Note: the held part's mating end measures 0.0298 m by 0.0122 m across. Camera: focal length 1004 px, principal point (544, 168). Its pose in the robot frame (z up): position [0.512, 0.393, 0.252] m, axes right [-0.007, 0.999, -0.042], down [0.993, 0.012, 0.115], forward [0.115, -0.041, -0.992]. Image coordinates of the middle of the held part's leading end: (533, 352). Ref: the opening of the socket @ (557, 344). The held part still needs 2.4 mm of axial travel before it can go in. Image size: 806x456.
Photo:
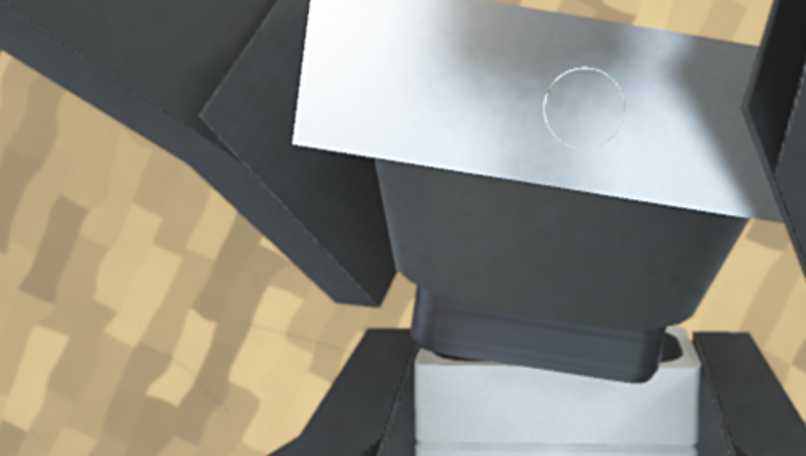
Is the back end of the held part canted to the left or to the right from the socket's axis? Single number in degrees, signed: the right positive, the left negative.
+9
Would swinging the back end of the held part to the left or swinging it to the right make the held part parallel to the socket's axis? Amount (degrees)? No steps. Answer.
9° left
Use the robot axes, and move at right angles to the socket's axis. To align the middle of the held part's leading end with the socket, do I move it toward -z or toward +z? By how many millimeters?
10.8 mm -z
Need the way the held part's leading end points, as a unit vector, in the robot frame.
[0.99, -0.16, -0.02]
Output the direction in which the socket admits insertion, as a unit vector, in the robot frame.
[1.00, 0.00, -0.02]
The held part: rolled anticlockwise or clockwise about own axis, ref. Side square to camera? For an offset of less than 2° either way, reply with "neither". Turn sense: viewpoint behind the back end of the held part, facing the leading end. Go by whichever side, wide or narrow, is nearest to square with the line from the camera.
anticlockwise
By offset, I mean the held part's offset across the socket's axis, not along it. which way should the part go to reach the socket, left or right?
right
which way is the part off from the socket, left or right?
left
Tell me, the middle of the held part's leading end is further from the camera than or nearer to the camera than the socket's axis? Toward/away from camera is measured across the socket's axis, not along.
nearer
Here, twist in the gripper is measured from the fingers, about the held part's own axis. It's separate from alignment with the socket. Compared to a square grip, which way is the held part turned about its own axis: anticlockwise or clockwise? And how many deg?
31° anticlockwise
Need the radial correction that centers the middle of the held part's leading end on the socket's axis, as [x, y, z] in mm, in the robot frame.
[-0.2, 2.7, -10.8]
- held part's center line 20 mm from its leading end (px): (560, 191)
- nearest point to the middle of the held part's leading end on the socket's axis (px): (557, 326)
